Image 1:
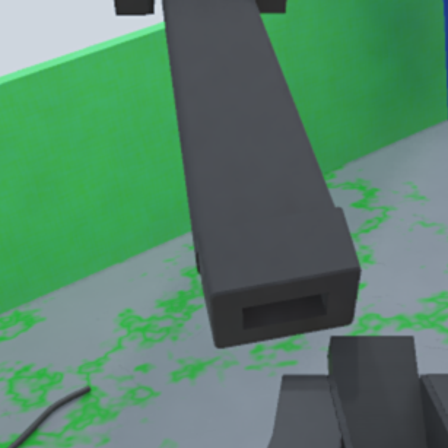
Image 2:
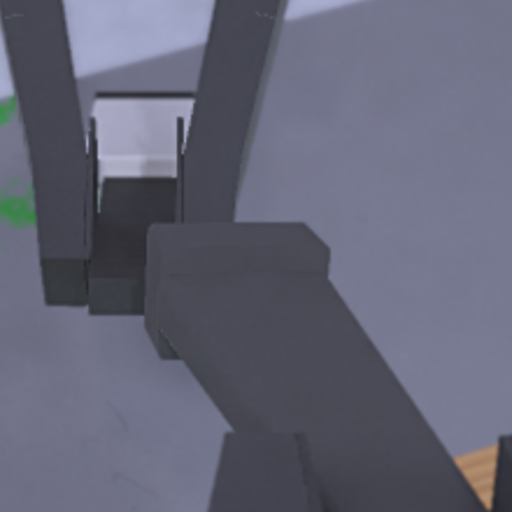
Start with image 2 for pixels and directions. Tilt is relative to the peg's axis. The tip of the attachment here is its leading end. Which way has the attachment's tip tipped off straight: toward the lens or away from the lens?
Away from the lens, by 2°.
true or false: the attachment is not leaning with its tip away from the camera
false
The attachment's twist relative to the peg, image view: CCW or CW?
CW
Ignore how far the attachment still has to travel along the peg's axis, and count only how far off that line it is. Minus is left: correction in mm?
-11.4 mm
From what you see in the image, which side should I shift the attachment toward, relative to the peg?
The left
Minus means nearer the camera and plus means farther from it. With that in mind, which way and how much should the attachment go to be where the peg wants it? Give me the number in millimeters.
+3.6 mm
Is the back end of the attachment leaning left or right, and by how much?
Right, 10°
